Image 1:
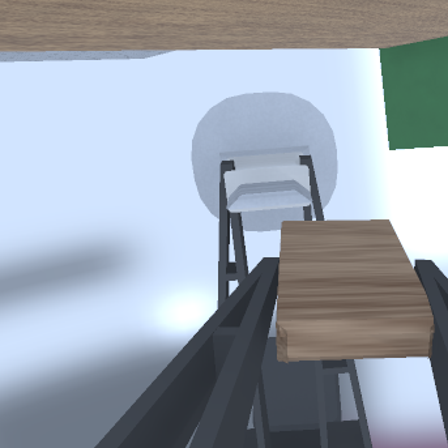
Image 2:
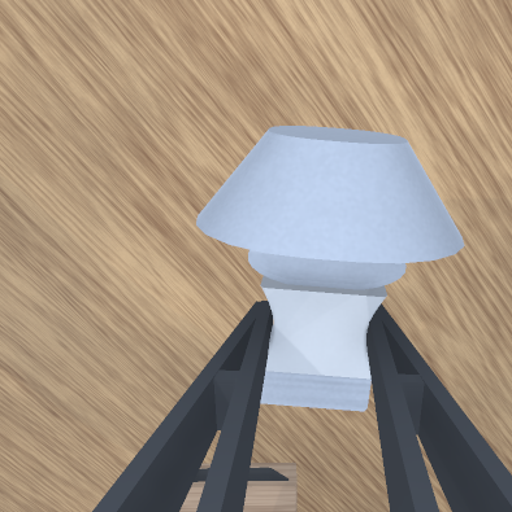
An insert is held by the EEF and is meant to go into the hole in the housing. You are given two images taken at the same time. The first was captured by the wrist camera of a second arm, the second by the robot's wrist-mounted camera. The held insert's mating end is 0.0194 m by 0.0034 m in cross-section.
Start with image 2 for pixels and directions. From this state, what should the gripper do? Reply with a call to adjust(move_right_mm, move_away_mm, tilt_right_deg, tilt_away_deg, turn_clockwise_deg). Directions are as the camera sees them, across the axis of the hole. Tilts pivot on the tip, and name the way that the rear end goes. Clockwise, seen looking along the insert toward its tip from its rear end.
adjust(-14.1, -3.6, -4, 0, -3)
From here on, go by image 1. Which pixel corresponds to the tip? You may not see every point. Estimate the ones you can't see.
[269, 199]
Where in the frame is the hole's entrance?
[335, 234]
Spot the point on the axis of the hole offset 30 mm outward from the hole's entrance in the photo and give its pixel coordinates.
[327, 194]
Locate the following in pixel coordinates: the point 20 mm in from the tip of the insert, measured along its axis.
[267, 176]
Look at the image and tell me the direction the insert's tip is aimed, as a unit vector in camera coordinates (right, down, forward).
[0.13, 0.40, -0.91]
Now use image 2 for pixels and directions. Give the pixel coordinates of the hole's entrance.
[234, 474]
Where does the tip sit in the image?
[312, 402]
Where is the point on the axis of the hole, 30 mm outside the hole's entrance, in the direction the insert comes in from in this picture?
[227, 324]
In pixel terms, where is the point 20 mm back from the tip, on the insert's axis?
[322, 299]
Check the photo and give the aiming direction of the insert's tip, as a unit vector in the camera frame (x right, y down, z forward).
[-0.07, 0.91, 0.40]
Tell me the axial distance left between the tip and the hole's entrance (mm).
12.6 mm
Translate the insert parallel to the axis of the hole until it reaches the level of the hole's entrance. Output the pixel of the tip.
[311, 459]
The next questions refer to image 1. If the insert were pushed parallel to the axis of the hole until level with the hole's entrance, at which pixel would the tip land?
[266, 217]
